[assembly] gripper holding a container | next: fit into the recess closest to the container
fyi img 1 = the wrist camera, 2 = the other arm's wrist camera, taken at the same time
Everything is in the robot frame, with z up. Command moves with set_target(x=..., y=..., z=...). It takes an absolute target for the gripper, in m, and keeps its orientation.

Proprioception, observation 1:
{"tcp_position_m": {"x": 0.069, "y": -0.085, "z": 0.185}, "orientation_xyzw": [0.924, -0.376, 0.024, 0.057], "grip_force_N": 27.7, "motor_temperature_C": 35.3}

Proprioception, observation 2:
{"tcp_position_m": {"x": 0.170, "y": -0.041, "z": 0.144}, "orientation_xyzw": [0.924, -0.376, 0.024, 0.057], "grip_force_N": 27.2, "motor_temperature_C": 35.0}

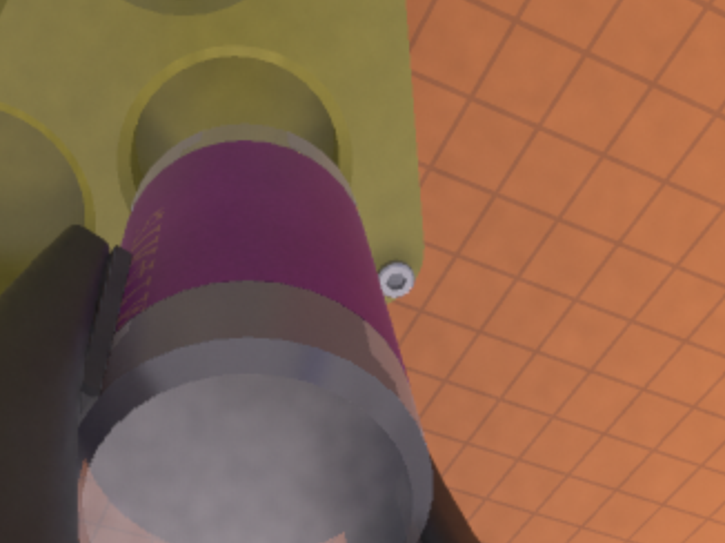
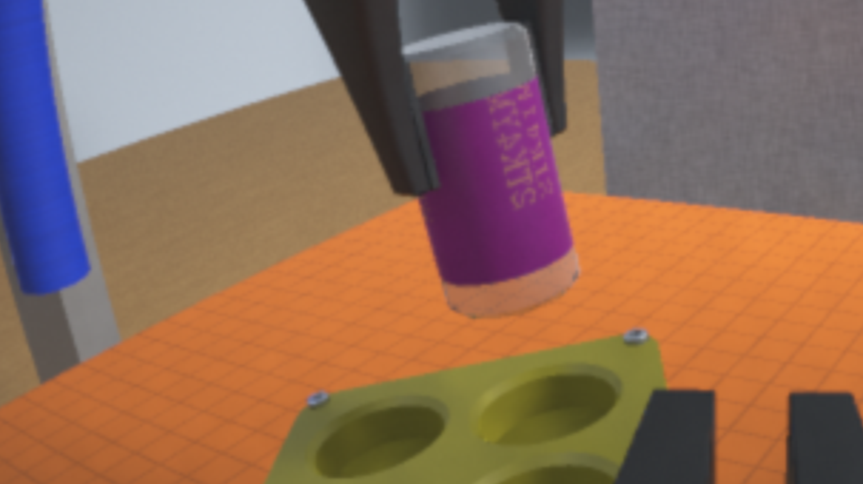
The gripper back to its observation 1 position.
set_target(x=0.069, y=-0.085, z=0.185)
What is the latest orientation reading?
[0.924, -0.376, 0.024, 0.057]
